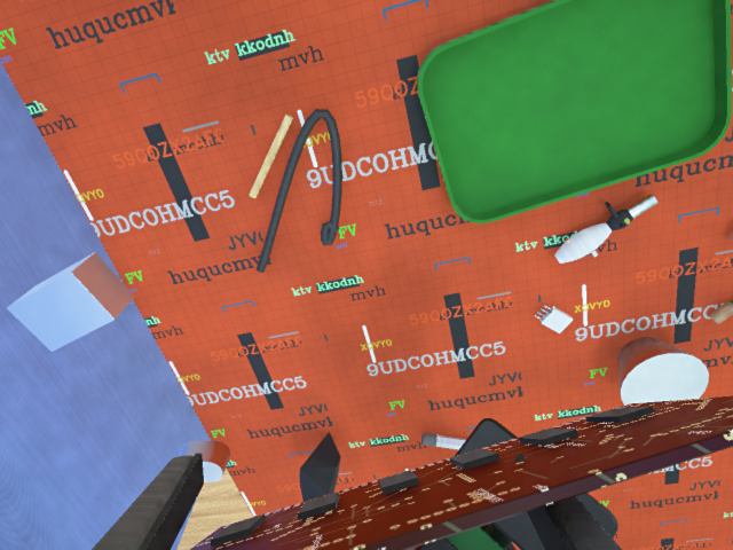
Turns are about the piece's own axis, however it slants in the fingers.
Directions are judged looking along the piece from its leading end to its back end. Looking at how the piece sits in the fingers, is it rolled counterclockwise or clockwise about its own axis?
Clockwise
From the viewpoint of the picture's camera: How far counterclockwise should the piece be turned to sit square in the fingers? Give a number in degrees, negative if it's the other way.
-16
